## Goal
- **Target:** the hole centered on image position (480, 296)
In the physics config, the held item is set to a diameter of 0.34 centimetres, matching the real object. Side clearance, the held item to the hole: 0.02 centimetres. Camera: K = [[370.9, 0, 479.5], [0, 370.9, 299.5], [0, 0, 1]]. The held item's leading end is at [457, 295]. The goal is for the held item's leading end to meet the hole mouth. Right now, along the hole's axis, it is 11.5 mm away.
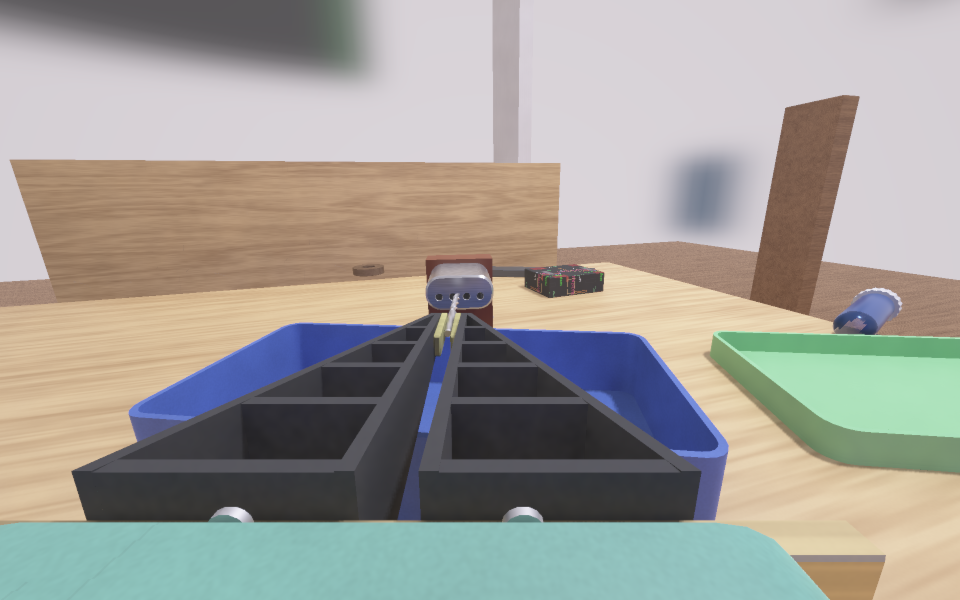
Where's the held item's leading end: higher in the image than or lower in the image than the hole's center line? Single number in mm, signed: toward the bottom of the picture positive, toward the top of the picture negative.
-3.5
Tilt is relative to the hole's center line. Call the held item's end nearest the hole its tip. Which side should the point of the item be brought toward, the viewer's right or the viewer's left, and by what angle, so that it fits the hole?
The viewer's left, 3°
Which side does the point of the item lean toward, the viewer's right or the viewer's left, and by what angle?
The viewer's right, 3°
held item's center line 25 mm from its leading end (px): [453, 309]
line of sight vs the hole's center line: 15 degrees
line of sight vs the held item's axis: 15 degrees
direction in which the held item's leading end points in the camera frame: [0.00, -0.26, 0.97]
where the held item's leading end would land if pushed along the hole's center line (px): [457, 290]
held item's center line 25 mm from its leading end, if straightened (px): [456, 309]
